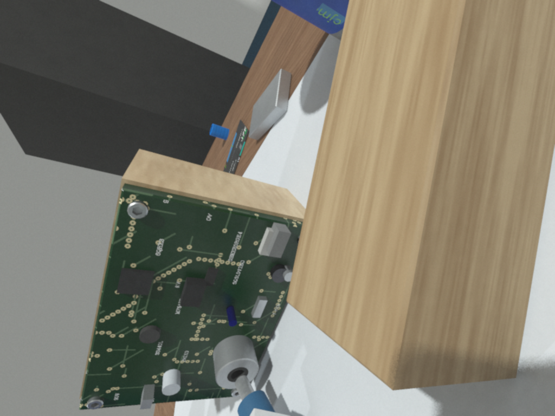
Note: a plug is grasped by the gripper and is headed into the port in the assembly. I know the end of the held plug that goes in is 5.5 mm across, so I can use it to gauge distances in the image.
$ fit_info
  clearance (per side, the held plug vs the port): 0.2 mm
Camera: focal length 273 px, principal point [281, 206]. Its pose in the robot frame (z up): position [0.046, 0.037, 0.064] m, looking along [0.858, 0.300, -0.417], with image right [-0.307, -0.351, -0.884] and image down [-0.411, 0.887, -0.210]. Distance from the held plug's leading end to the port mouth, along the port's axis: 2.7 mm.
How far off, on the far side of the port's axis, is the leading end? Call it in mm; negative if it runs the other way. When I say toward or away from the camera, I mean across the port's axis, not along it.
-0.6

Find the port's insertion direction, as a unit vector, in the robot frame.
[1.00, 0.00, 0.00]

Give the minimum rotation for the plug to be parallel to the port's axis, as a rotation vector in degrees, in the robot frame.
[0, 11, -8]

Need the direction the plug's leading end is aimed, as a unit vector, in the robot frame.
[0.97, 0.14, 0.19]

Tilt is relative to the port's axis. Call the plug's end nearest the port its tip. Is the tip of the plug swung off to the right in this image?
No.

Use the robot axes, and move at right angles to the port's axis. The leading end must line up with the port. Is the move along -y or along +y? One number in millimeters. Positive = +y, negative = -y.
0.8

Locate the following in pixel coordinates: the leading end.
[240, 379]

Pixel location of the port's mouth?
[237, 374]

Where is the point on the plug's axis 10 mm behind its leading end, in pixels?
[250, 400]

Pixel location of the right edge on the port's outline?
[244, 372]

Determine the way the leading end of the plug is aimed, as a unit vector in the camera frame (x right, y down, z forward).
[-0.52, -0.31, 0.80]

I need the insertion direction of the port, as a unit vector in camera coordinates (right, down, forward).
[-0.31, -0.41, 0.86]

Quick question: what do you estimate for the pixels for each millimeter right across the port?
2.5

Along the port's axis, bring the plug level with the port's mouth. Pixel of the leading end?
[239, 373]

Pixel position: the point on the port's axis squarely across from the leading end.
[239, 380]

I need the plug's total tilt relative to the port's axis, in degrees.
13.7 degrees
